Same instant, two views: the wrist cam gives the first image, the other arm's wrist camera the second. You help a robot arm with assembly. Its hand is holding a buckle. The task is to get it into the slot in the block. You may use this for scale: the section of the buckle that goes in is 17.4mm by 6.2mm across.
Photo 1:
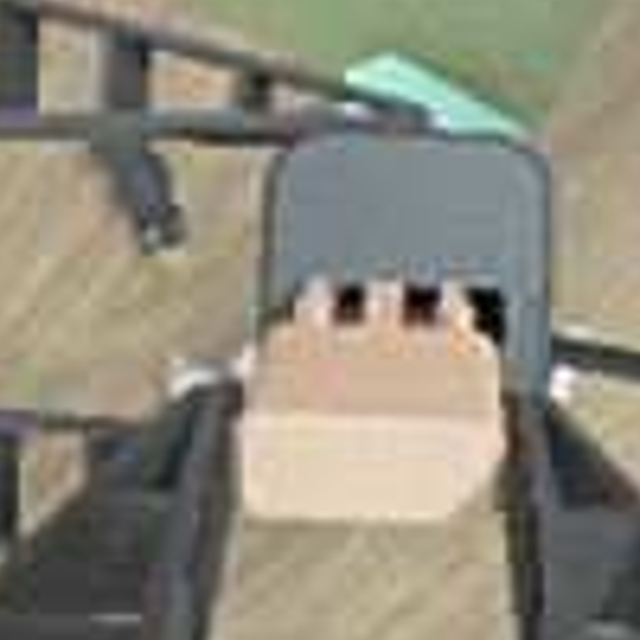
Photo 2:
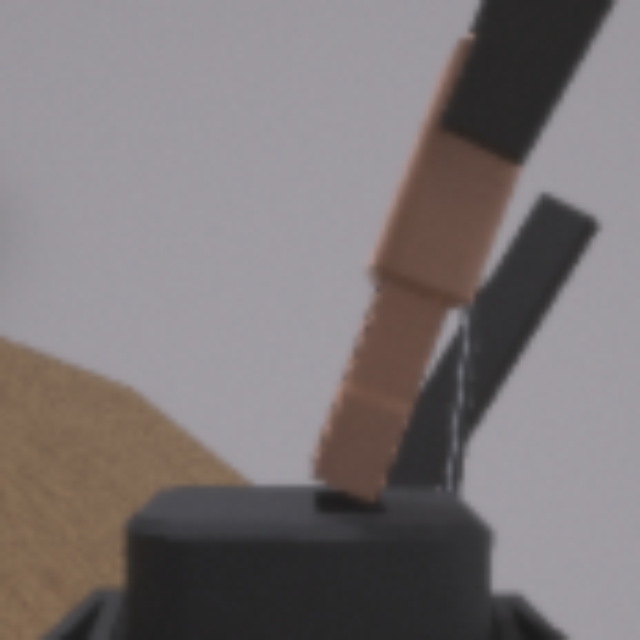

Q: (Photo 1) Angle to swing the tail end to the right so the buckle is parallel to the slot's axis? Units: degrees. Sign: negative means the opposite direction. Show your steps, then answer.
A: Tip at [384, 308]
30 mm back along its center line: [372, 419]
If it were straight, that would be at [387, 301]
The difference has a component of 14.2 px to the left
At about 11.85 px/mm, that's 14.2 / 11.85 = 1.2 mm
Its tail end leans asin(1.2 / 30) = 2° that way, so its tip points to the right
Answer: 2

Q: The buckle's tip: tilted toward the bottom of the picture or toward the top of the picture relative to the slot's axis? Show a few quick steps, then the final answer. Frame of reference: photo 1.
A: Tip at [384, 308]
30 mm back along its center line: [372, 419]
If it were straight, that would be at [387, 301]
The difference has a component of 118.6 px toward the bottom of the picture
At about 11.84 px/mm, that's 118.6 / 11.84 = 10.0 mm
Its tail end leans asin(10.0 / 30) = 19° that way, so its tip points toward the top of the picture
Answer: up

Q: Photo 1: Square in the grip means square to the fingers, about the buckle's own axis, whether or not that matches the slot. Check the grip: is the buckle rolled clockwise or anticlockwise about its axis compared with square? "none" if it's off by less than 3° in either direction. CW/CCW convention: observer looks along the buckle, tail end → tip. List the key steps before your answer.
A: Across its tip, its midline runs from [309, 305] to [459, 311]
Square in the fingers, that would run from [309, 305] to [459, 311]
So it's rolled about 0°
Answer: none
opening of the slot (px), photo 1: [420, 317]
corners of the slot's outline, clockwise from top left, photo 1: [338, 283], [505, 289], [503, 351], [335, 345]
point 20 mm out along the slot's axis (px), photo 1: [427, 314]
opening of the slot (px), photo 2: [348, 500]
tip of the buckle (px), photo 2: [341, 479]
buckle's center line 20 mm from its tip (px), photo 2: [418, 277]
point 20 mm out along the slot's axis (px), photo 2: [351, 292]
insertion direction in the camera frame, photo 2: [-0.02, 0.99, 0.10]
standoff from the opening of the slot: 2.4 mm
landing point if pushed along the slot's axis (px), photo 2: [341, 505]
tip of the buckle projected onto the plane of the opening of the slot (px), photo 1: [384, 309]

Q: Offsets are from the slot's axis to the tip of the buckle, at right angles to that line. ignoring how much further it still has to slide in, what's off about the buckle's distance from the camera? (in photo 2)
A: it's too close

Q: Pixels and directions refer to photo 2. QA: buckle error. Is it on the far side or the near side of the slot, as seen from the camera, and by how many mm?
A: Near side, 3.9 mm
